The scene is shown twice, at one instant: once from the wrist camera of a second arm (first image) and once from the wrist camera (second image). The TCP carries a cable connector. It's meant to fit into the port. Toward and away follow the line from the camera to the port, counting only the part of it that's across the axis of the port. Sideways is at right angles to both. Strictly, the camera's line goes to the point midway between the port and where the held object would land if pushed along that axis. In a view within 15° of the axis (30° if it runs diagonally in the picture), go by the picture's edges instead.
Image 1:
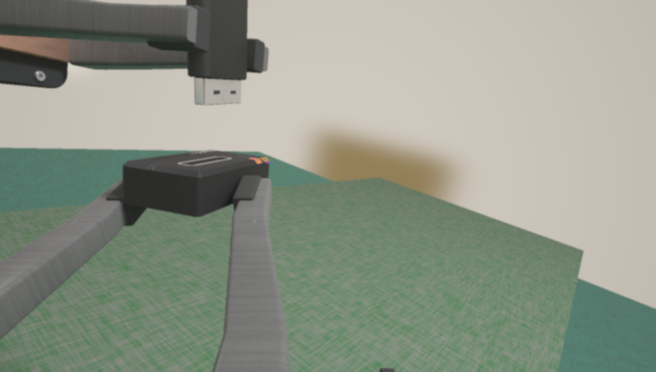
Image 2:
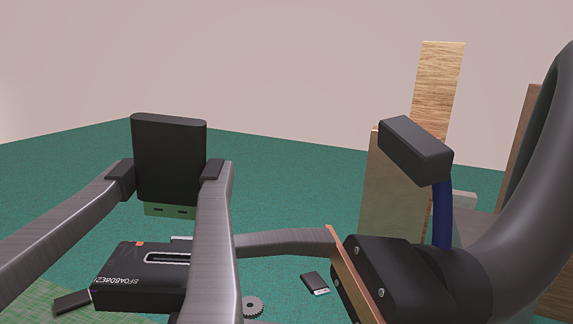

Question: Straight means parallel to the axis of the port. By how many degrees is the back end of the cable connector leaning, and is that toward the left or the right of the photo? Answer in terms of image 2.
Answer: 4°, toward the right.
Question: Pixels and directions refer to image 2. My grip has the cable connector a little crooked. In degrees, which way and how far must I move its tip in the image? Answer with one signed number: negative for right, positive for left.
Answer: -4°
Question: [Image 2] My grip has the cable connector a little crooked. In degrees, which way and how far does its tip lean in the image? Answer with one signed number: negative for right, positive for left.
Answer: 4°
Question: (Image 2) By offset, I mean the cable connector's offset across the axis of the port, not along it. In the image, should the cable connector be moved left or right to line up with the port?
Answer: Left
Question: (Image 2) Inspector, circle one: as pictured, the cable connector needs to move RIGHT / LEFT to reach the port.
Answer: Left
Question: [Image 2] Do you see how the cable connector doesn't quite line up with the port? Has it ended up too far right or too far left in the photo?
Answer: It's ended up too far right.
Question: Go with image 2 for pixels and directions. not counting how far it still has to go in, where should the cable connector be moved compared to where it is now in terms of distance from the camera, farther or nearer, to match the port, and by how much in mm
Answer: nearer, 4.7 mm
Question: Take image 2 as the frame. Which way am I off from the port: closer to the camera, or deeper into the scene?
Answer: Deeper into the scene.
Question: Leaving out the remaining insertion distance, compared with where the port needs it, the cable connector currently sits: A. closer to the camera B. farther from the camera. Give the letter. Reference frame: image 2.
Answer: B
